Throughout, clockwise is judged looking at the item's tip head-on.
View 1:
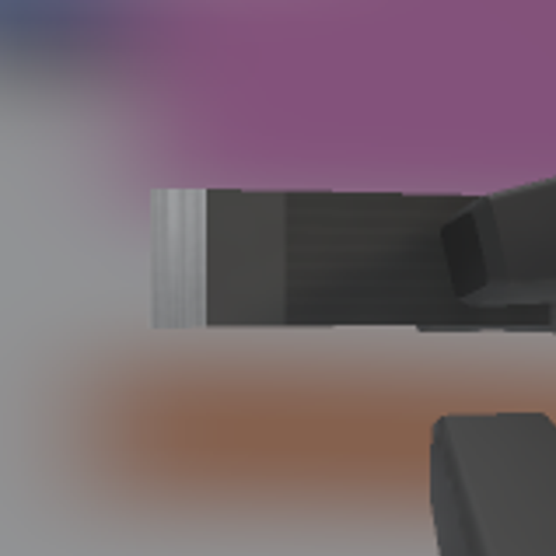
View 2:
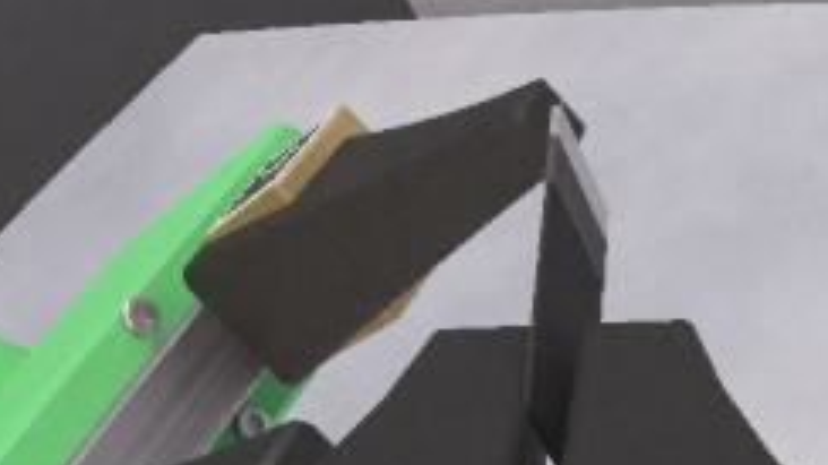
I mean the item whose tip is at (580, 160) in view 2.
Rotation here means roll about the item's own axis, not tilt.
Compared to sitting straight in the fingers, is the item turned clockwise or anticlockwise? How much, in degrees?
Clockwise, 16 deg

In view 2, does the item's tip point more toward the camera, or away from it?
Away
